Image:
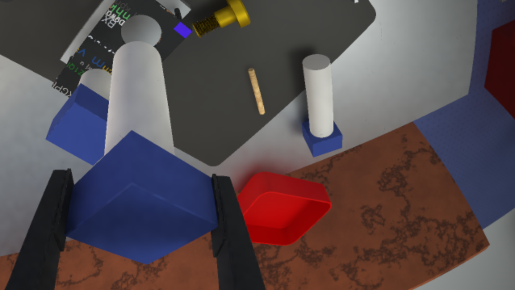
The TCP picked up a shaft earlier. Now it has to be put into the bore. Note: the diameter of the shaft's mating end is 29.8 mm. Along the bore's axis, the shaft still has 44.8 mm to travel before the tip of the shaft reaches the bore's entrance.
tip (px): (137, 62)
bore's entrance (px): (141, 34)
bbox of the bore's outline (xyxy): [120, 14, 161, 52]
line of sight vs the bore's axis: 22°
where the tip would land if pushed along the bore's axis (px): (139, 35)
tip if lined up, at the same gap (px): (139, 61)
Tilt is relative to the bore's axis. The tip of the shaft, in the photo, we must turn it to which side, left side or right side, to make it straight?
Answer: right
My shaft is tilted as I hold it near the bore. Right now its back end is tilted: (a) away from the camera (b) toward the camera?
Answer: a
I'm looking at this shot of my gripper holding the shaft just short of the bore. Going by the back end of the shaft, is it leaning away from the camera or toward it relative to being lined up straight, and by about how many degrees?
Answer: Away from the camera, 2°
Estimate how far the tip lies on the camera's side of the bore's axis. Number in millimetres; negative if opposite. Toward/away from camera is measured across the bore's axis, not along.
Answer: -1.0
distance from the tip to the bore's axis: 1.5 mm
